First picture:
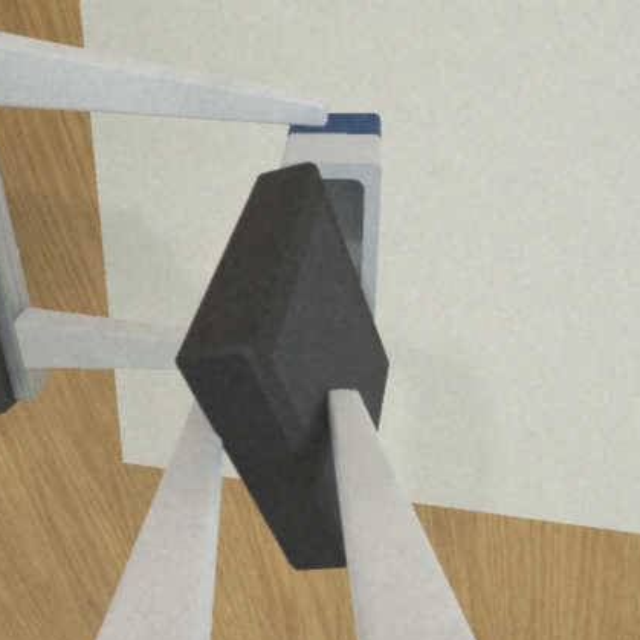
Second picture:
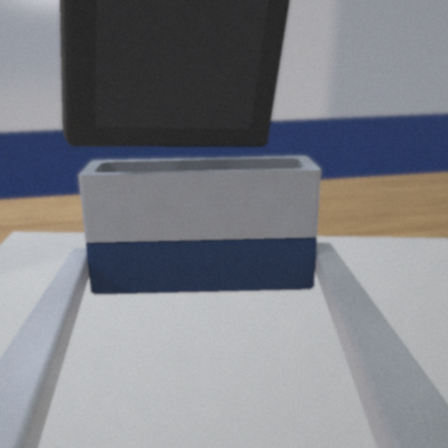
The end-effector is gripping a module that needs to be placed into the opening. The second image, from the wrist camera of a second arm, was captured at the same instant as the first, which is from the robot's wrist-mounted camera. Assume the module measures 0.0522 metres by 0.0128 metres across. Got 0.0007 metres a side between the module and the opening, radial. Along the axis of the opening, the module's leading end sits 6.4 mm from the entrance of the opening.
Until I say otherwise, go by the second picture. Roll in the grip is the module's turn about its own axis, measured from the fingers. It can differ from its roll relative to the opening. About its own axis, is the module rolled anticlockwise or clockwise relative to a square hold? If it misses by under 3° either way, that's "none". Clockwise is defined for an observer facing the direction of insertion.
Anticlockwise
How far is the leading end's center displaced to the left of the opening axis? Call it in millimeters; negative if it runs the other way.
+8
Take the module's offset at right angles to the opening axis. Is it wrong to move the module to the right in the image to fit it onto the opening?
No
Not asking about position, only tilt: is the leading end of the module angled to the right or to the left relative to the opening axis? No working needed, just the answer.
Left
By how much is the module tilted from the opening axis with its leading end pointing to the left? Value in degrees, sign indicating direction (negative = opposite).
+7
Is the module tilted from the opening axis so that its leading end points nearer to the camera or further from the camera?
Further
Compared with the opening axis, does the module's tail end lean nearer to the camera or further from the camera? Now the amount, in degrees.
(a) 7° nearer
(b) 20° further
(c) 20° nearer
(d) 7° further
a
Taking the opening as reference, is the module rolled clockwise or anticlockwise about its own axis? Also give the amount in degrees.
Anticlockwise, 19°
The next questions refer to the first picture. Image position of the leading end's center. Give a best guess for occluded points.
(328, 276)
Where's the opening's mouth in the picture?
(329, 295)
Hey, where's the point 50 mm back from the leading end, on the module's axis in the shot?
(280, 445)
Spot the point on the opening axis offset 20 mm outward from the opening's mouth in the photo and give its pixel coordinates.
(325, 343)
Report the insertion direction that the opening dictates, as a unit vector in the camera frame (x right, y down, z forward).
[0.07, -0.60, 0.80]
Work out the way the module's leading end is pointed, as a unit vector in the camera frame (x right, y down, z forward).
[0.19, -0.68, 0.71]
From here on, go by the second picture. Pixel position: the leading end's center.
(168, 140)
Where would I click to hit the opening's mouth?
(199, 164)
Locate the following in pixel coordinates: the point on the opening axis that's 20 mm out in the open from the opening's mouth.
(197, 84)
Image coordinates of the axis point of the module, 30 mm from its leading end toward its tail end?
(177, 13)
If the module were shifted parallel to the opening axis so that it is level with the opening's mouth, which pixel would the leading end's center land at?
(169, 165)
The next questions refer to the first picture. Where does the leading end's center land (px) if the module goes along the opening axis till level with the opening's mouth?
(329, 262)
